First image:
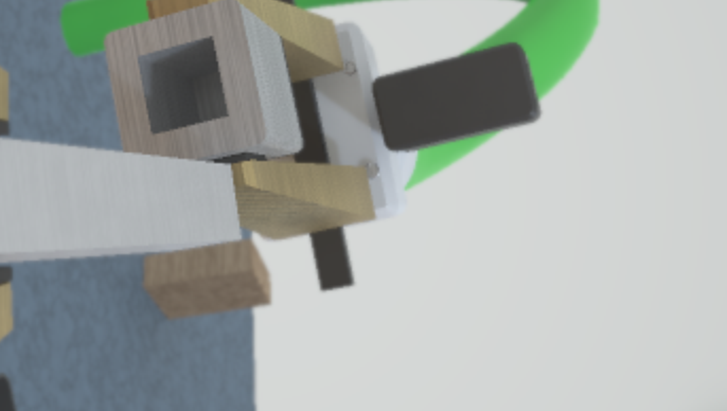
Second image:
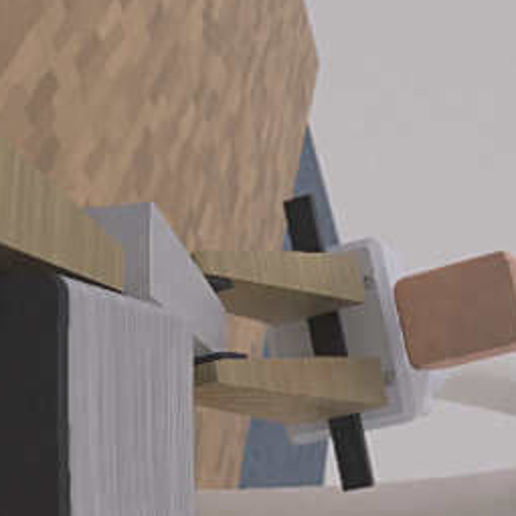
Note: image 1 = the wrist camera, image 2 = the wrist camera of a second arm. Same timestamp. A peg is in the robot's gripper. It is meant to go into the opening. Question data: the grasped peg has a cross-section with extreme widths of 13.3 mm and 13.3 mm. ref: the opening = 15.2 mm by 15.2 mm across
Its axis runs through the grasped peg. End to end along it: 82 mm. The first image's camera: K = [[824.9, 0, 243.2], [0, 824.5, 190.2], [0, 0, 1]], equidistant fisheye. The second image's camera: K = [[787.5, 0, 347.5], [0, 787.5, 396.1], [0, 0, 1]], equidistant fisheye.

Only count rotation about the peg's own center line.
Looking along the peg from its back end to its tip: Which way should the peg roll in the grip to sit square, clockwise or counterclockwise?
clockwise
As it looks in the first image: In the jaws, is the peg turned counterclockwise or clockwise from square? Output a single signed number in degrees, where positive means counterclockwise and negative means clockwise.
+10
